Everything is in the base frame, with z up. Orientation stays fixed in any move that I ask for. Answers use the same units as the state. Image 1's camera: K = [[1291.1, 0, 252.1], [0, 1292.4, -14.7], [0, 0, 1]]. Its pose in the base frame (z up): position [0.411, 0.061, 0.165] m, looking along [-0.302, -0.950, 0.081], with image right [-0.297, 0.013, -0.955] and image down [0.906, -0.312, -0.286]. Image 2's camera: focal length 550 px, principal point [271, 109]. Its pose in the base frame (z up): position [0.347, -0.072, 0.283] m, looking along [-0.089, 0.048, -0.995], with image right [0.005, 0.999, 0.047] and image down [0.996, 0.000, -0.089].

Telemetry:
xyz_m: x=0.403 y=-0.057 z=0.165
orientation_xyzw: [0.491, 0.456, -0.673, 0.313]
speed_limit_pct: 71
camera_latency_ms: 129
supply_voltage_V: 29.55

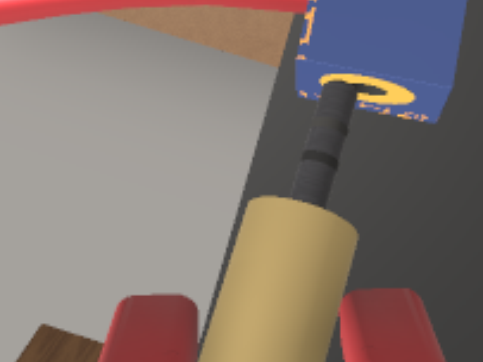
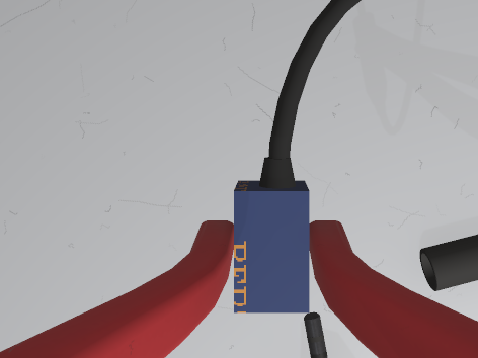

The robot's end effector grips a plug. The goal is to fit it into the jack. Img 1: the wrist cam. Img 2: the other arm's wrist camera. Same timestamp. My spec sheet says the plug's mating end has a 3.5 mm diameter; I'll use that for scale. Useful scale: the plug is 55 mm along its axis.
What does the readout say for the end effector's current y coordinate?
-0.057
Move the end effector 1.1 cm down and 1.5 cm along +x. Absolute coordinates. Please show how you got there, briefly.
Now at x=0.403 y=-0.057 z=0.165
Move by x=0.015 y=0.000 z=-0.011
x: 0.403 + 0.015 = 0.418
y: -0.057 + 0.000 = -0.057
z: 0.165 - 0.011 = 0.154
Answer: x=0.418 y=-0.057 z=0.154
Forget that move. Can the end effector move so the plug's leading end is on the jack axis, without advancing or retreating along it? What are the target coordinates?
x=0.403 y=-0.064 z=0.162
